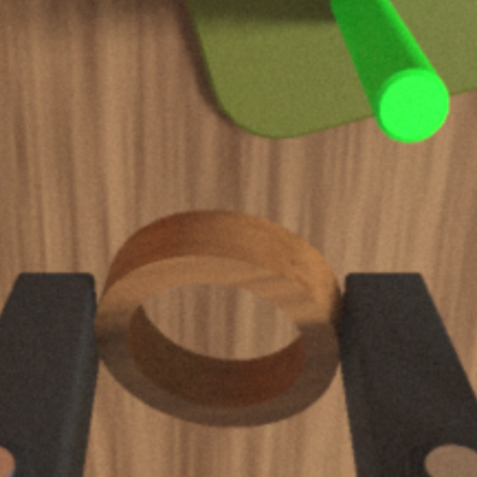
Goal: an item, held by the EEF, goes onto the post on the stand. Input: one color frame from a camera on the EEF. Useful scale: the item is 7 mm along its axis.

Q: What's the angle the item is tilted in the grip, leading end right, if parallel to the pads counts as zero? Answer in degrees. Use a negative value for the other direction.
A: 7.9
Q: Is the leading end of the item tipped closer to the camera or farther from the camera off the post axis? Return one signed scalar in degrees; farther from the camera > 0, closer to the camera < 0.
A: -15.8
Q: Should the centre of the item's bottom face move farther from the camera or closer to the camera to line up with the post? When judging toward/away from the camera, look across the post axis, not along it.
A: closer
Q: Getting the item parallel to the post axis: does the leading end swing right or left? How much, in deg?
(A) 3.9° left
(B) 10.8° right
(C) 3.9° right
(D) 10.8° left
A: D
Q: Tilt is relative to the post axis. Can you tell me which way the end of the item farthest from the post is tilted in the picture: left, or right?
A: Left
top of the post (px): (411, 107)
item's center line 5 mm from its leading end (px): (217, 335)
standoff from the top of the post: 16 mm
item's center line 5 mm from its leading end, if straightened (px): (223, 323)
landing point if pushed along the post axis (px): (226, 238)
